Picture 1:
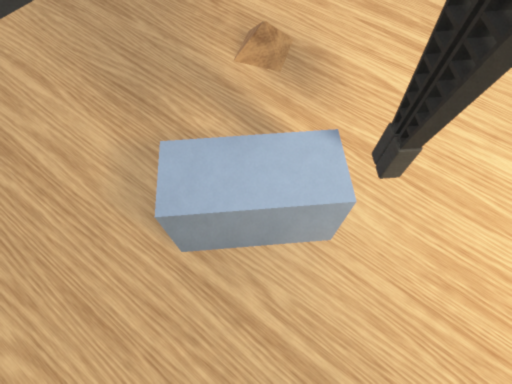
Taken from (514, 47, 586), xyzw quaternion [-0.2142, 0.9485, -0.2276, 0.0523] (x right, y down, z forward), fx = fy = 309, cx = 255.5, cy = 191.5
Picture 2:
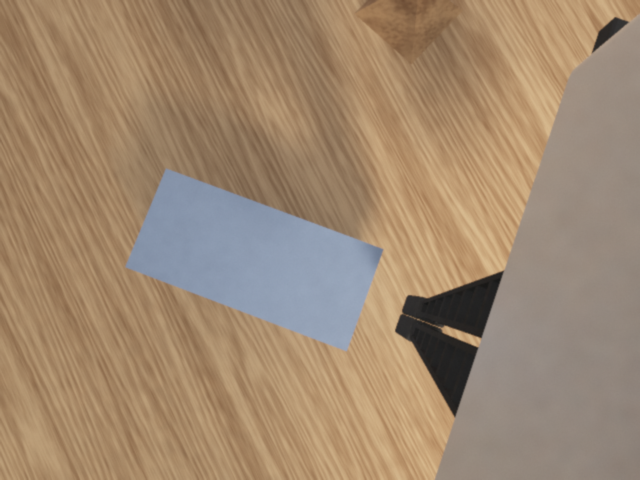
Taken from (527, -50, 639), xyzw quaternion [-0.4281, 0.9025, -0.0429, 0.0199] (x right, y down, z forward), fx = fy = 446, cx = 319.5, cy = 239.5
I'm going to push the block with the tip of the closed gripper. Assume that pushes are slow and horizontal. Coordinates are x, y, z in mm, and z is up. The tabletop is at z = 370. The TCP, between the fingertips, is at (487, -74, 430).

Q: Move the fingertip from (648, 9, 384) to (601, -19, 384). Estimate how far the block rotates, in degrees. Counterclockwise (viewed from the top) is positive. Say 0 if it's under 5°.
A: 0
